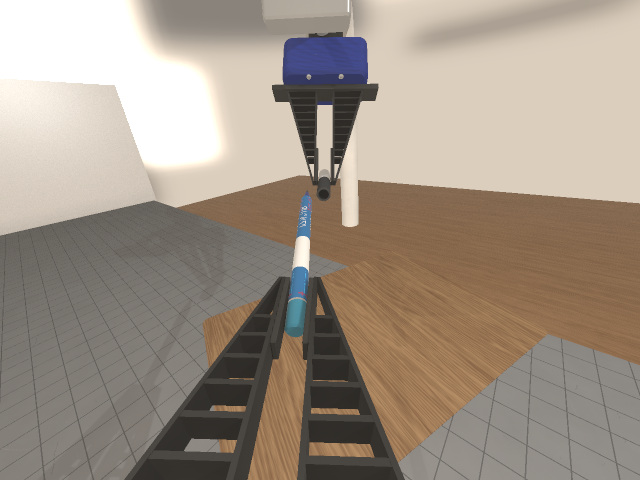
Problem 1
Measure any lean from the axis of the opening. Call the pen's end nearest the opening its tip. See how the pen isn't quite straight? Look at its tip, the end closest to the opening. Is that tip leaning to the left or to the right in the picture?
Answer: Left

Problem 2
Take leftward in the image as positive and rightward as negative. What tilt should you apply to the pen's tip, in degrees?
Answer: -2.9°

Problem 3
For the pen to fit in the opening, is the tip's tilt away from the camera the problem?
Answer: No

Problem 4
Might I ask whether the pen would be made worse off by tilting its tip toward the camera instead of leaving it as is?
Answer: Yes

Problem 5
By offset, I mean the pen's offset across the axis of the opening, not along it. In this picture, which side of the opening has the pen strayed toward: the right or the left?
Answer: It has strayed toward the left.

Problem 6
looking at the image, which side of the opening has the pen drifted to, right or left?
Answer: left
